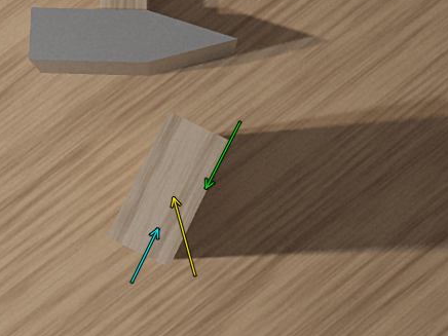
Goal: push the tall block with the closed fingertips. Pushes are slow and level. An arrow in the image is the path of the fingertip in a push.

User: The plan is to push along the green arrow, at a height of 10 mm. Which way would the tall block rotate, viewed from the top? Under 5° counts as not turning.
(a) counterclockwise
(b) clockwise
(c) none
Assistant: b
